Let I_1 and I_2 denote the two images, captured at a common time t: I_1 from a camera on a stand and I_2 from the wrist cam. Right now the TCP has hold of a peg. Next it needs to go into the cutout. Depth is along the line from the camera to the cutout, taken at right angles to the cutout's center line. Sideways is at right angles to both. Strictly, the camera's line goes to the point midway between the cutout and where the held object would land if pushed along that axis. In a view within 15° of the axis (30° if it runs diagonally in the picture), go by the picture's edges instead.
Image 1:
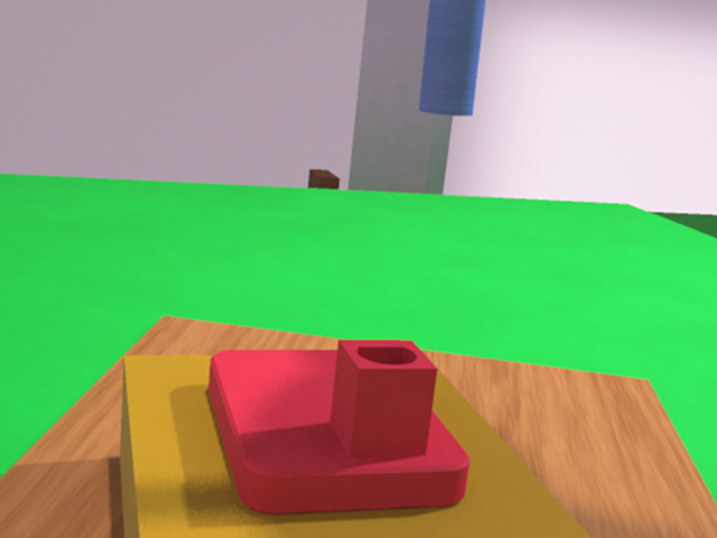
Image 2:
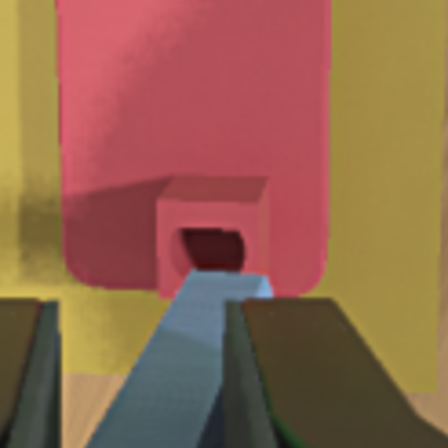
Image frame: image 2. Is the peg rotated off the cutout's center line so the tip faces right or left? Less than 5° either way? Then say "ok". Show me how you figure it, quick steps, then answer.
Tip at (227, 297)
30 mm back along its center line: (187, 382)
If it were straight, that would be at (192, 386)
The difference has a component of 5.9 px left
At about 9.53 px/mm, that's 5.9 / 9.53 = 0.6 mm
Its rear end leans asin(0.6 / 30) = 1° that way, so its tip points right
=> ok

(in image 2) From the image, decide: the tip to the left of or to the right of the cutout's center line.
right

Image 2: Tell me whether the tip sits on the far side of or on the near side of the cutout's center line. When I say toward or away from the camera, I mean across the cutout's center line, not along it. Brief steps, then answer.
Image 2: tip at (227, 297), cutout at (207, 251)
Image 1: tip at (445, 112), cutout at (386, 353)
Let g be the gap along the axis, d the offset away from image 2's camera, and s the offset to the right in image 2
s ≈ 5.5 mm
In image 2 it looks 4.0 mm out along the axis: 0.31 g + 0.95 d - 0.04 s = 4.0
In image 1 it looks 52.5 mm out along the axis: 0.94 g - 0.34 d - 0.03 s = 52.5
Solving: g = 51.5 mm, d = -12.4 mm
=> near side
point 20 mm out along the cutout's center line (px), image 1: (397, 264)
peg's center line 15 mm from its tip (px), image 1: (453, 40)
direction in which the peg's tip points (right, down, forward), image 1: [-0.08, 0.96, 0.26]
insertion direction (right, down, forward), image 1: [-0.10, 0.96, 0.27]
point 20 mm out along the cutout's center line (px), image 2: (189, 287)
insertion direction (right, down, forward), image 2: [0.19, -0.17, 0.97]
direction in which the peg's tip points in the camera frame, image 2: [0.21, -0.16, 0.96]
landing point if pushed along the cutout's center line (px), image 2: (265, 201)
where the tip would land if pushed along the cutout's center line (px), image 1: (416, 339)

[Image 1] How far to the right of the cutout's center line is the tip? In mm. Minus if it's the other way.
6.2

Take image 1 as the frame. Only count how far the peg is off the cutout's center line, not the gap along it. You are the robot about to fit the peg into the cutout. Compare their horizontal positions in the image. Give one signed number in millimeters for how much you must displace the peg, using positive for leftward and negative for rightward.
+6.2 mm

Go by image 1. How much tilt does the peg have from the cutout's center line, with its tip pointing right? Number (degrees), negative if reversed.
1
